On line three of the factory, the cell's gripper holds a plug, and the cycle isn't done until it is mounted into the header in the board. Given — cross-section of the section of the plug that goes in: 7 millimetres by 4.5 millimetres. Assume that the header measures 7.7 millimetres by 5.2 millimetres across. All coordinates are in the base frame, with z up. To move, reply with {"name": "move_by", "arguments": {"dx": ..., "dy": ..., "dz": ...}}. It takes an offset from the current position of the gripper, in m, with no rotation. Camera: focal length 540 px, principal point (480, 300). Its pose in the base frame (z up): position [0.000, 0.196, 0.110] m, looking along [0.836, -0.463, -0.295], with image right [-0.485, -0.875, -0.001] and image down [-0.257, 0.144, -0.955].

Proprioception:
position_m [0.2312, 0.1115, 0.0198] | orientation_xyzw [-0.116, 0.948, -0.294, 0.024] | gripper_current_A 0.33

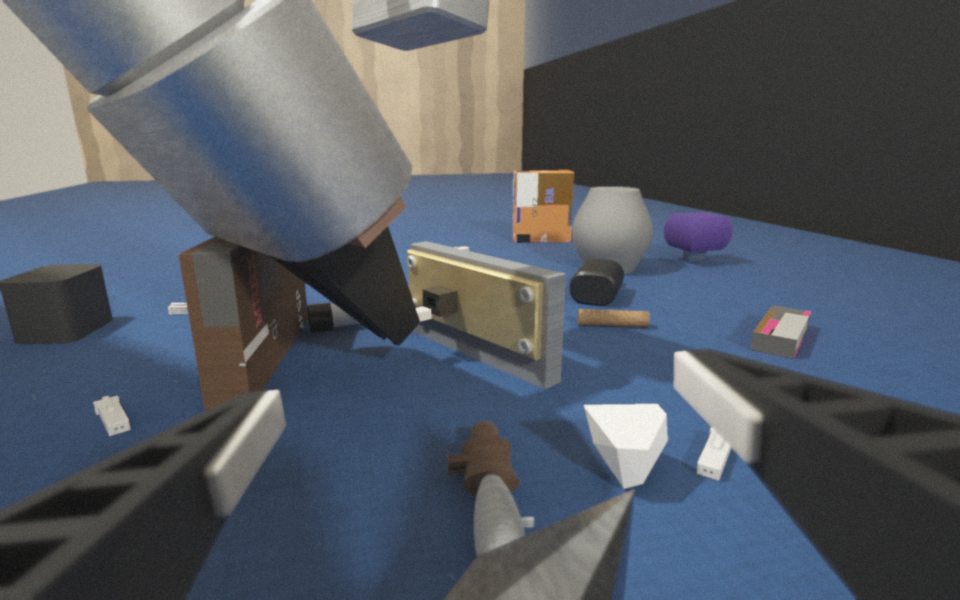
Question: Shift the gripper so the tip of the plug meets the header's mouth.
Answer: {"name": "move_by", "arguments": {"dx": 0.0004, "dy": -0.0023, "dz": 0.0044}}
